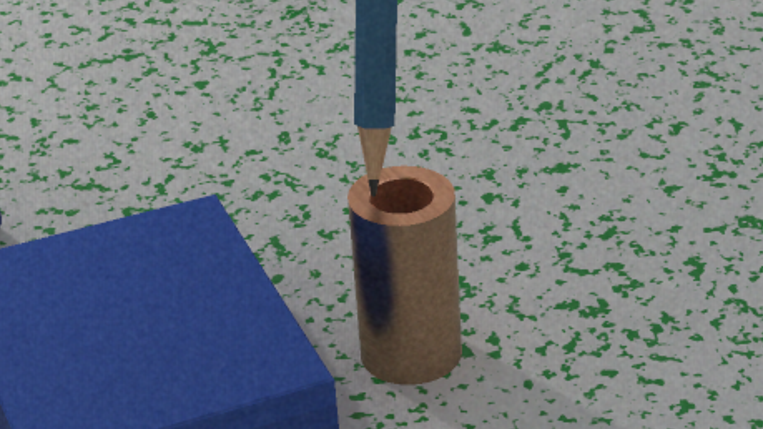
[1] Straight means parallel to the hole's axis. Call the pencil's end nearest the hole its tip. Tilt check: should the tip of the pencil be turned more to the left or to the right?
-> right
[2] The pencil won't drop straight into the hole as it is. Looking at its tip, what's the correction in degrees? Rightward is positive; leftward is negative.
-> +5°
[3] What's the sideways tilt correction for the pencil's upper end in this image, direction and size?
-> Left, 5°
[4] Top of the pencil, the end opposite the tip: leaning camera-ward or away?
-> Away
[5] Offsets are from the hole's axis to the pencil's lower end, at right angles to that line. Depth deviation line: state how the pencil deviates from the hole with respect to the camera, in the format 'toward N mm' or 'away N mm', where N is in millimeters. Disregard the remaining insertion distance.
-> toward 2.5 mm
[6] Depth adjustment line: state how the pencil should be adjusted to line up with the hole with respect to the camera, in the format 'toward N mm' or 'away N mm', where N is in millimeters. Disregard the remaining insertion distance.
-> away 2.5 mm
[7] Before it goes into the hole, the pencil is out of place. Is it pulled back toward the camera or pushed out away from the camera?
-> Pulled back
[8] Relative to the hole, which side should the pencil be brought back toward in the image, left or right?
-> Right
